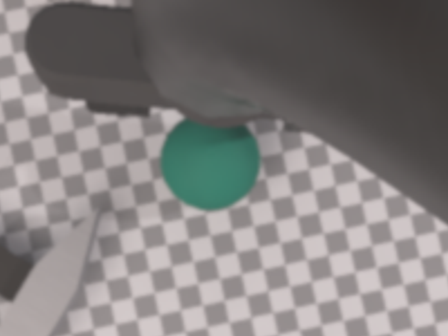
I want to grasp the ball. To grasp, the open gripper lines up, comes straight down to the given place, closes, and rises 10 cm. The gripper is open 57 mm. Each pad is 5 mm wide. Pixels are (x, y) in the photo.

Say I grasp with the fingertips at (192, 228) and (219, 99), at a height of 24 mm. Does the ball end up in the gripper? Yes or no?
Yes
